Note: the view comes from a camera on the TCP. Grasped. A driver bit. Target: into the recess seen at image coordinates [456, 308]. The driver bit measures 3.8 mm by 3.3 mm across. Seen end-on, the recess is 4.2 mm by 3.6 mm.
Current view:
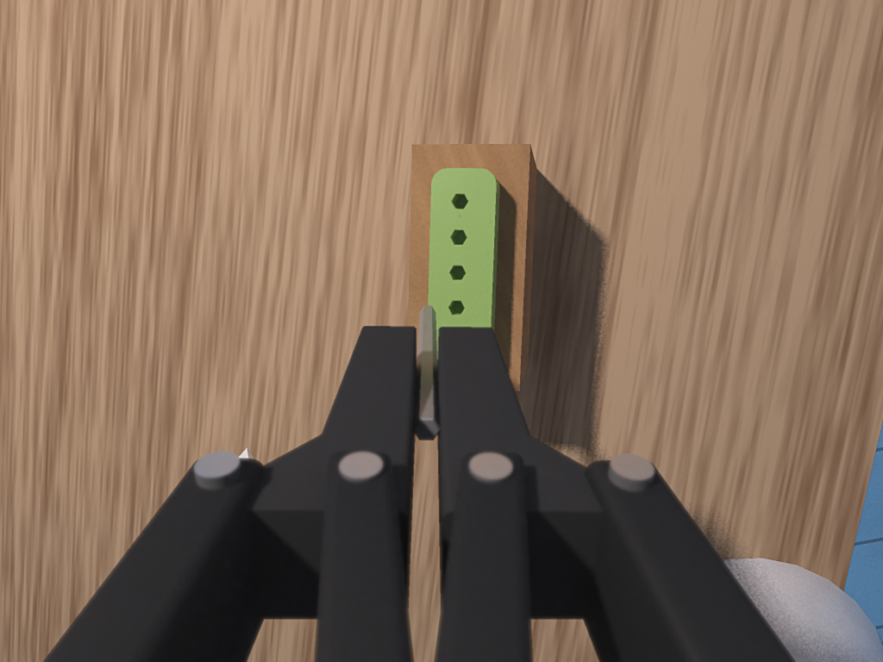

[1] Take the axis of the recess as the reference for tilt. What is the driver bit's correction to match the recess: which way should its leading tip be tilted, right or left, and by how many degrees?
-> Right, 11.6 degrees
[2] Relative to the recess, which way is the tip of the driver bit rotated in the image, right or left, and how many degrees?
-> Left, 11.6 degrees
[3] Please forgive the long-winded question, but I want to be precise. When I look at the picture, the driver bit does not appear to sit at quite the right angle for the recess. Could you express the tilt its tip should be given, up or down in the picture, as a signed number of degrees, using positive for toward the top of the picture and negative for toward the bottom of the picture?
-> -8.8°
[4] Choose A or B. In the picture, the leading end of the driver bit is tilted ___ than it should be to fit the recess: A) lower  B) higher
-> B
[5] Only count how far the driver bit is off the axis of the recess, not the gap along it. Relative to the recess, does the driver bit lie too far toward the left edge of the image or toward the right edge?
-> It lies too far toward the left edge.
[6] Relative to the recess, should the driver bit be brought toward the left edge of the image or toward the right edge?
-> It should be brought toward the right edge.
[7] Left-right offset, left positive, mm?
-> 4.9 mm
